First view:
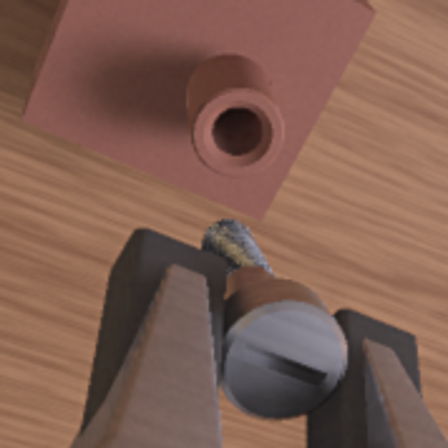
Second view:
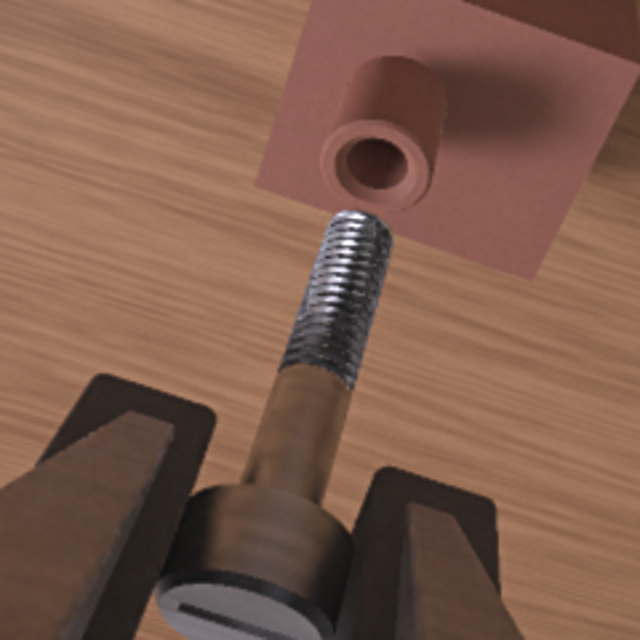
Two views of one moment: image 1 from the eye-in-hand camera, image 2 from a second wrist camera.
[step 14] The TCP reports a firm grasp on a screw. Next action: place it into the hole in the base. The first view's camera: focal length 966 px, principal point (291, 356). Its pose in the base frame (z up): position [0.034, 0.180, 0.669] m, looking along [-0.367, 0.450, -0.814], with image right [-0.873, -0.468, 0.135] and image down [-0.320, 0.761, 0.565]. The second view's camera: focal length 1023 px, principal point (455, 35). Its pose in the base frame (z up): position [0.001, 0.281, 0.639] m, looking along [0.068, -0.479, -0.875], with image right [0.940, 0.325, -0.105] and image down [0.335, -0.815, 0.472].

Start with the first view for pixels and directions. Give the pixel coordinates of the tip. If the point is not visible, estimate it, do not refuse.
(226, 242)

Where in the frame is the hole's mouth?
(238, 134)

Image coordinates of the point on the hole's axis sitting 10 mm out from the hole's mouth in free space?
(246, 167)

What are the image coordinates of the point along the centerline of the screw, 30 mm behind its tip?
(280, 356)

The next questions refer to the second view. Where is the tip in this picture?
(361, 232)

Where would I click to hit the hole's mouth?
(375, 170)

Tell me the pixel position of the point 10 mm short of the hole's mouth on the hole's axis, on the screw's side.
(357, 232)

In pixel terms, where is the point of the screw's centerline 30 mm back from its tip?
(249, 594)

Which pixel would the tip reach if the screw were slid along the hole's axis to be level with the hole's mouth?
(394, 120)

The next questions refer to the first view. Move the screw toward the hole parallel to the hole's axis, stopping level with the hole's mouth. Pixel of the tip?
(215, 179)

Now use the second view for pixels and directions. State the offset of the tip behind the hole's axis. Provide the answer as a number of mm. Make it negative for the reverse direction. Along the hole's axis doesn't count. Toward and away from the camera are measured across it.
-7

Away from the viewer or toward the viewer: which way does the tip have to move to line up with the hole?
away

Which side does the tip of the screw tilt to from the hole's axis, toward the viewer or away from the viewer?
toward

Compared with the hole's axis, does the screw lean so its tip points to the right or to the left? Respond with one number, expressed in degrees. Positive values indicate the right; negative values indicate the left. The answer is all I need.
1
